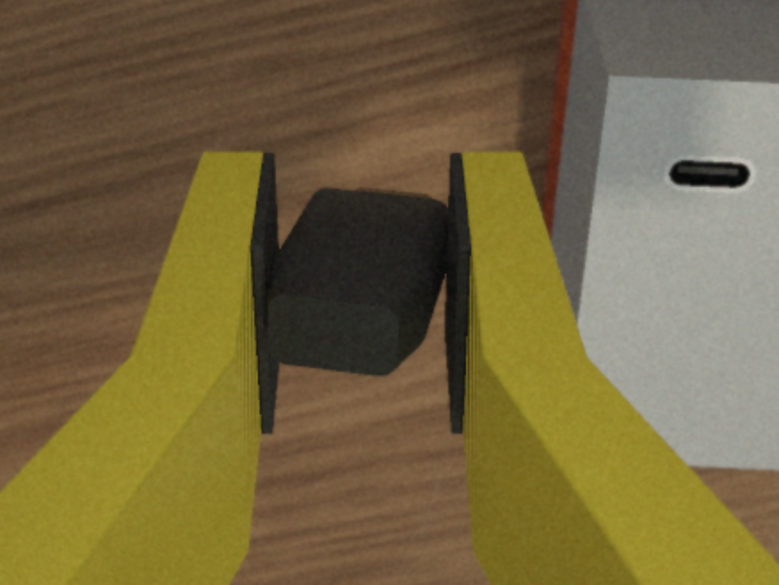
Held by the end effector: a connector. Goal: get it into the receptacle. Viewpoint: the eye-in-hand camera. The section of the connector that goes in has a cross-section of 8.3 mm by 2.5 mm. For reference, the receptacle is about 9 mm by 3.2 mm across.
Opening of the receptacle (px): [709, 174]
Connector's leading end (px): [393, 201]
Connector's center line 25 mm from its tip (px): [339, 318]
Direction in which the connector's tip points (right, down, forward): [0.18, -0.36, 0.91]
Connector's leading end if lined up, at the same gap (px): [746, 259]
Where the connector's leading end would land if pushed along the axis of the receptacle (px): [395, 121]
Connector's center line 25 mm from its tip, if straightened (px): [389, 347]

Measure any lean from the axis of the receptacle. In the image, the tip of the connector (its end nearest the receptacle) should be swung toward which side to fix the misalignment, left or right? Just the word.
left

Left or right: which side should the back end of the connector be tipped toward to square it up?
Right

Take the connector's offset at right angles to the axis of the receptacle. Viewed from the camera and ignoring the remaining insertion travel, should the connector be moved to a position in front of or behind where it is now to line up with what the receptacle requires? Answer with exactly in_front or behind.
behind

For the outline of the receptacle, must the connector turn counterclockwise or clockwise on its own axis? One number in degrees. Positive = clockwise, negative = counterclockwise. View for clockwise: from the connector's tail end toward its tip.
1

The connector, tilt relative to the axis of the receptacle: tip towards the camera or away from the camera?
Away

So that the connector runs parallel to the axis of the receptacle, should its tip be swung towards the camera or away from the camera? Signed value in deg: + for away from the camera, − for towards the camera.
-8
